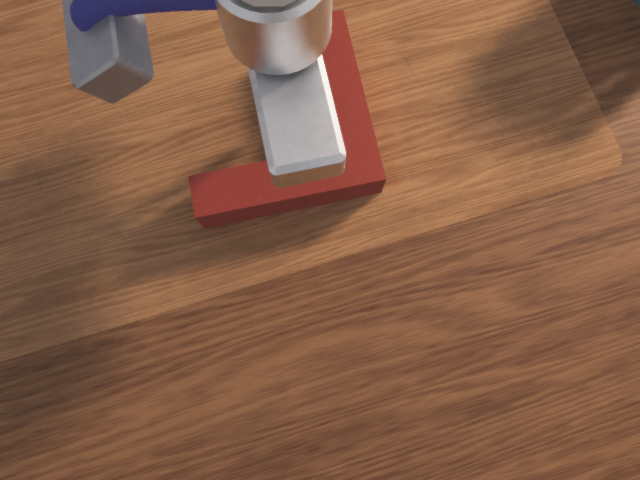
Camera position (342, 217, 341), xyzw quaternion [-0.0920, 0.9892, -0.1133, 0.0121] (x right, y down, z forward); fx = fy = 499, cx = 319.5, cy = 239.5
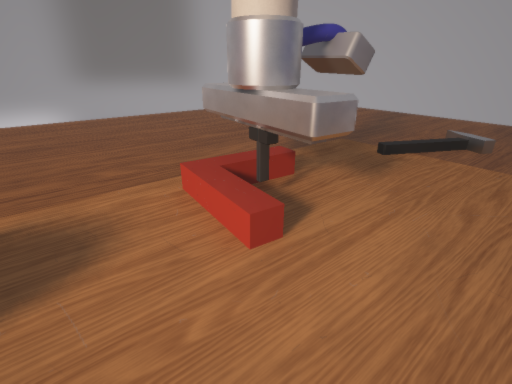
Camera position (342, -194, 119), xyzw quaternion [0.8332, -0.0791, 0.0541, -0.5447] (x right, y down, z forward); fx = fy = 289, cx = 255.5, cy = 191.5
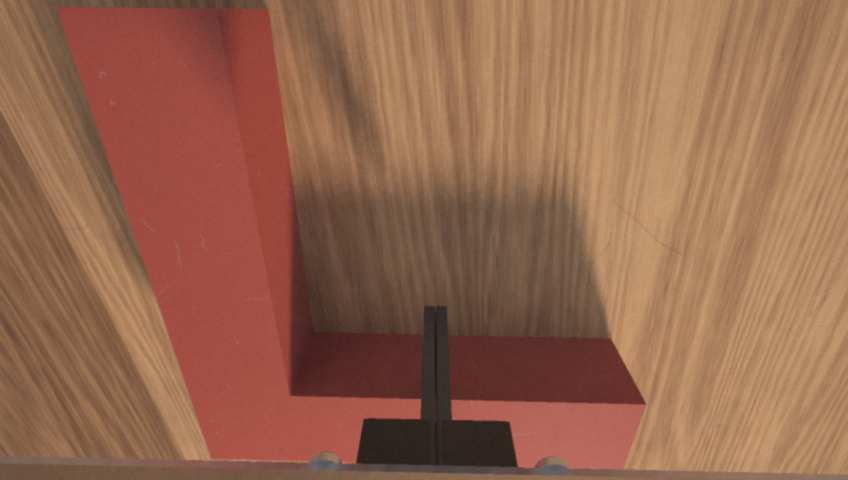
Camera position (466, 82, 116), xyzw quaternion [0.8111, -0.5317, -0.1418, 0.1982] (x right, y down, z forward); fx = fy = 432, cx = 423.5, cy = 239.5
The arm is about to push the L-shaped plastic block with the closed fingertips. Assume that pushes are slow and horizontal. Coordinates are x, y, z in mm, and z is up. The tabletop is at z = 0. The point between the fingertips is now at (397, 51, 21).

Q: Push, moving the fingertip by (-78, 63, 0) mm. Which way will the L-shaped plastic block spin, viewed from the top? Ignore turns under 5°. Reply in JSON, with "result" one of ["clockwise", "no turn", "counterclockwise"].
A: {"result": "no turn"}
